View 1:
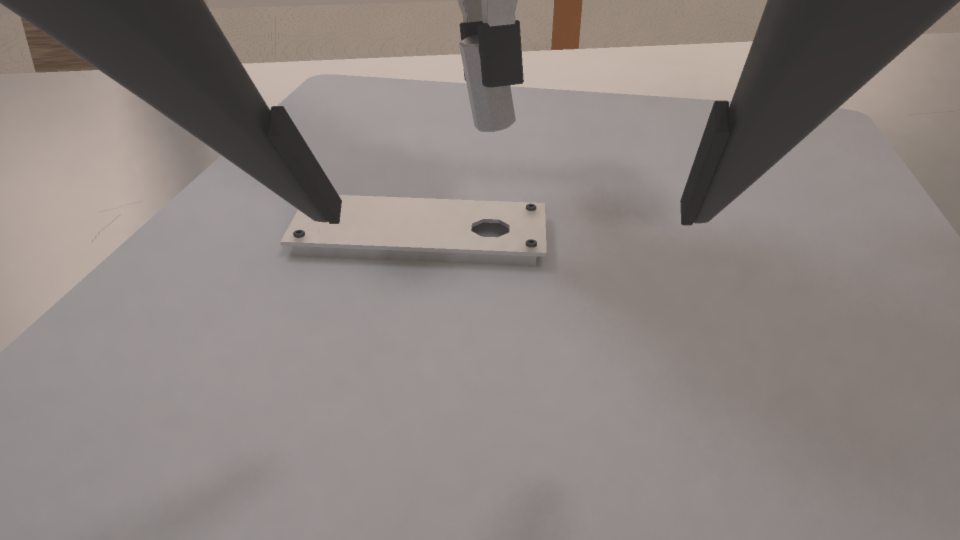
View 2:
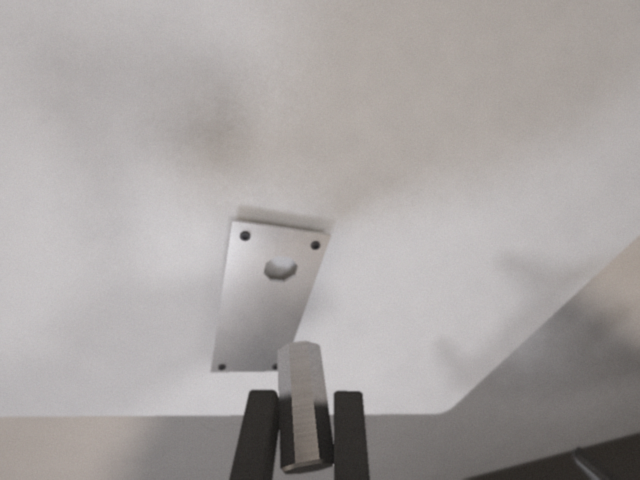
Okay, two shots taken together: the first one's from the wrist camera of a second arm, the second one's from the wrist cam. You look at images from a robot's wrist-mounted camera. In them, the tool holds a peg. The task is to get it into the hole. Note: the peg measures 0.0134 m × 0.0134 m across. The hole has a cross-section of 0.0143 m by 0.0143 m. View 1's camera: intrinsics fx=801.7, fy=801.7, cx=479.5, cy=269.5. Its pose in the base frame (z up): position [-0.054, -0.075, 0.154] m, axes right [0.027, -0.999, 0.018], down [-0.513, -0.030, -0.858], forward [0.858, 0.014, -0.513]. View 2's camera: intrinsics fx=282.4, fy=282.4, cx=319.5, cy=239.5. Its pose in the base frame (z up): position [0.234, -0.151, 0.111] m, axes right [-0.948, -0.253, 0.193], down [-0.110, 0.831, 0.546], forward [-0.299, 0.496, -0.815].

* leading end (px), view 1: x=495, y=125
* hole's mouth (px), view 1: x=490, y=227
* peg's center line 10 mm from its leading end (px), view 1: x=490, y=97
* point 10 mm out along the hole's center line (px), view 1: x=491, y=203
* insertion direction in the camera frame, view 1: [-0.02, 0.86, 0.51]
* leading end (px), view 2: x=299, y=350
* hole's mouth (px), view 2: x=280, y=269
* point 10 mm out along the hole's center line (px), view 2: x=282, y=285
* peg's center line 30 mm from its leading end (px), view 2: x=309, y=468
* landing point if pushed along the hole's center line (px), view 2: x=286, y=268
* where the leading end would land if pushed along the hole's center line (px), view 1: x=492, y=231
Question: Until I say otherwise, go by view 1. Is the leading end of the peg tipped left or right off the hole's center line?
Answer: right
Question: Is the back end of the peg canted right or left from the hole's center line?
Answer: left
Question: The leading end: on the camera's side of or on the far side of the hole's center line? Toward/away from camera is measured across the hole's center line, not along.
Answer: camera's side
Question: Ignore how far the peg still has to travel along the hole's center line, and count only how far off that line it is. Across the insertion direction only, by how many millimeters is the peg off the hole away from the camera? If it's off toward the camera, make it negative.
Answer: -2 mm
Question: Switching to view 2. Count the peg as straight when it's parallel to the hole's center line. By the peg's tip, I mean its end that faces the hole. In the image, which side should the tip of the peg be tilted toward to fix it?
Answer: Left
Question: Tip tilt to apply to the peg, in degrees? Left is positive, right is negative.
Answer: +4°
